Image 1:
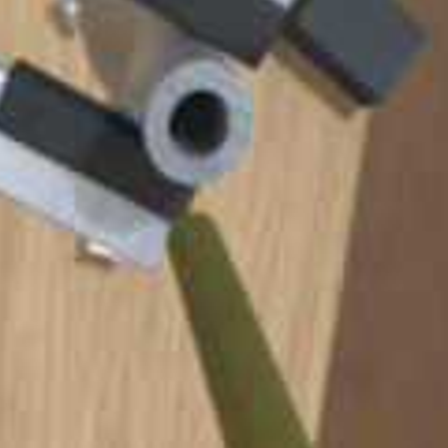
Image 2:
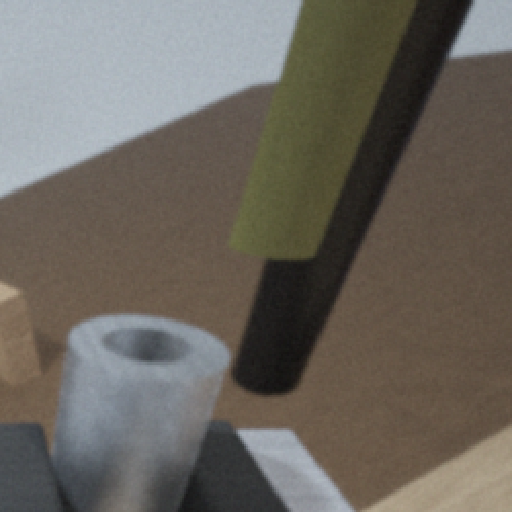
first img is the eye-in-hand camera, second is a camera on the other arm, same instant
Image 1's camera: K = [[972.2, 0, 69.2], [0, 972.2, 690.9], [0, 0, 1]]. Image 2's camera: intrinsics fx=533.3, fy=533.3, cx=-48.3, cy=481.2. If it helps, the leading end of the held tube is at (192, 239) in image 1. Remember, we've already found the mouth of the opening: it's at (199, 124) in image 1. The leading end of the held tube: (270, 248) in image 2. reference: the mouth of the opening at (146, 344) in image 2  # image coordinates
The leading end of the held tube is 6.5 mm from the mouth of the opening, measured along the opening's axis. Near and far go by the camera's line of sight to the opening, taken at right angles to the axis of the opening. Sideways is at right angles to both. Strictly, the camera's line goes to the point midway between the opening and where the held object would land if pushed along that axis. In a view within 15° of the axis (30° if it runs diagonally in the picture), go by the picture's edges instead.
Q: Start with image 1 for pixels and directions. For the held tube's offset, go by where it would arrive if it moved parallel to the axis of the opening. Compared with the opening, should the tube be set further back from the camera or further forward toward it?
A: Further forward
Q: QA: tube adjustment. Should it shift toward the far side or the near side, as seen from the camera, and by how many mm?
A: Near side, 9.2 mm
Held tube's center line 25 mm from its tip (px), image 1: (221, 321)
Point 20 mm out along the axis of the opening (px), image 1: (223, 172)
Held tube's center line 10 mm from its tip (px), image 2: (323, 97)
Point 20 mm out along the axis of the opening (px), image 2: (221, 29)
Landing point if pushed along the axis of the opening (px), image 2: (244, 324)
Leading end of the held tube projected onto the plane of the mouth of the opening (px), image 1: (186, 222)
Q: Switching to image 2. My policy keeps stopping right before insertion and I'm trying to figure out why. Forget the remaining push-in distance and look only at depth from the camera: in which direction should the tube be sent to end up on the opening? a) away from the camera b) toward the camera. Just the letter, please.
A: b
